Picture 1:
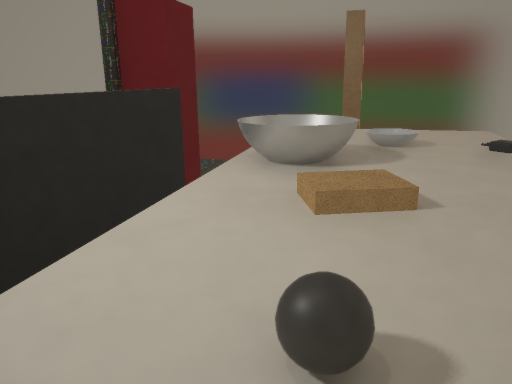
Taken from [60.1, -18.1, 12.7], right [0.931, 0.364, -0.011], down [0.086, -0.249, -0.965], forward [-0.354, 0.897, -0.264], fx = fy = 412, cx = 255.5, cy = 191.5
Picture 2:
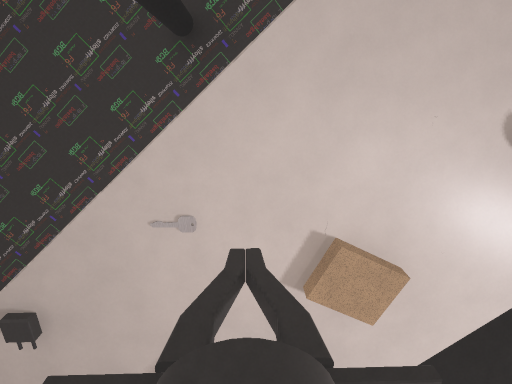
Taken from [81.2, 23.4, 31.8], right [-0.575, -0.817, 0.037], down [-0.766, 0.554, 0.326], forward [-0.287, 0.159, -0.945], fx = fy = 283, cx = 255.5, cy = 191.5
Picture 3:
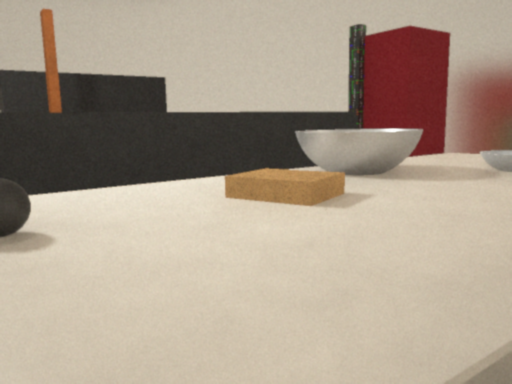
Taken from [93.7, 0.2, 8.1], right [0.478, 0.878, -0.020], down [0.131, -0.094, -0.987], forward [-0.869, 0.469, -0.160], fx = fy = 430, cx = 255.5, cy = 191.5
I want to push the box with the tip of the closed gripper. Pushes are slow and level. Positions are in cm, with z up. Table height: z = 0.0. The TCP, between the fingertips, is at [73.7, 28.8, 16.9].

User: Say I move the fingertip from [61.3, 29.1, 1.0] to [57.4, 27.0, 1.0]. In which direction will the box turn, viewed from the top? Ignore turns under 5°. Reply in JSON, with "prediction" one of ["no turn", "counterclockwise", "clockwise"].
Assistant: {"prediction": "no turn"}
